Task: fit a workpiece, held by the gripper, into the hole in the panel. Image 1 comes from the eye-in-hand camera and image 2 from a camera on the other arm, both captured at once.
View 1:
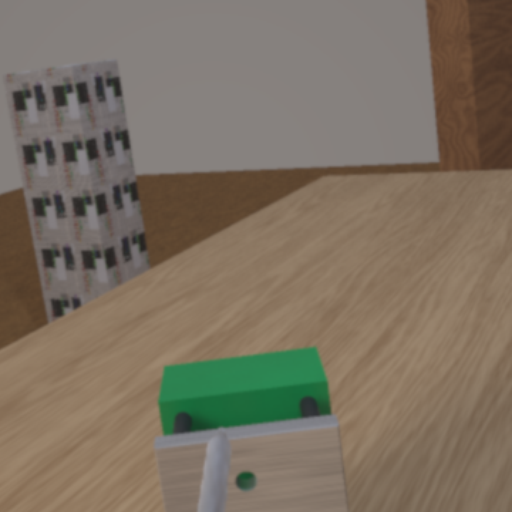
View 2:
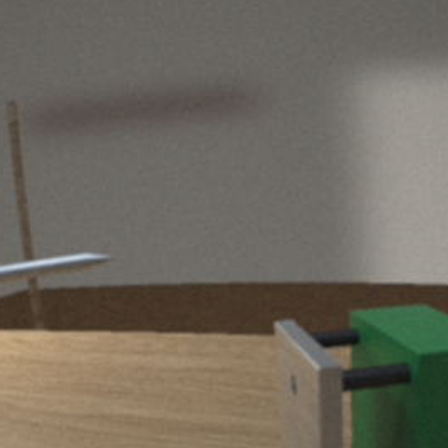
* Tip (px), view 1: [221, 429]
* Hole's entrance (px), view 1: [246, 481]
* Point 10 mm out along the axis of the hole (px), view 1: [247, 505]
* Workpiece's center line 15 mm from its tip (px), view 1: [215, 475]
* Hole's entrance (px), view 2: [293, 385]
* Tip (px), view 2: [113, 257]
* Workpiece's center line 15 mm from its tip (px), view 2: [53, 266]
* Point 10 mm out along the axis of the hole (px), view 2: [255, 390]
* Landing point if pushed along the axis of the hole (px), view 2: [284, 240]
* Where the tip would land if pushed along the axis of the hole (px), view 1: [220, 343]

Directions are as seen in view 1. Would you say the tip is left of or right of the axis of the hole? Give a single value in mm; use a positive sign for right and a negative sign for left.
-4.8

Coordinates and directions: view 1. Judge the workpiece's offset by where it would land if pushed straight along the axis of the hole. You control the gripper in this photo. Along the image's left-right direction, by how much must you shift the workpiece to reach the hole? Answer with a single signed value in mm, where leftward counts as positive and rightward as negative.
-4.8 mm

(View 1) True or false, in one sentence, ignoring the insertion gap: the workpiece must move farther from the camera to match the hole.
True, it must move farther from the camera.

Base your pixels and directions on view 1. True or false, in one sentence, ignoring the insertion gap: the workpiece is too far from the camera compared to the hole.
False, it is not too far from the camera.

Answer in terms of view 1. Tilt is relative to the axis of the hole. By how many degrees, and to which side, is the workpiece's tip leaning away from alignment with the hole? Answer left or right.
4 degrees, right

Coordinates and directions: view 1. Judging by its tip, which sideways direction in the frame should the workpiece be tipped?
Left

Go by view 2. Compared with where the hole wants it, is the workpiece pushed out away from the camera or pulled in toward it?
Pulled in

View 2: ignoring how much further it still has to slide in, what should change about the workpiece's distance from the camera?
make it farther
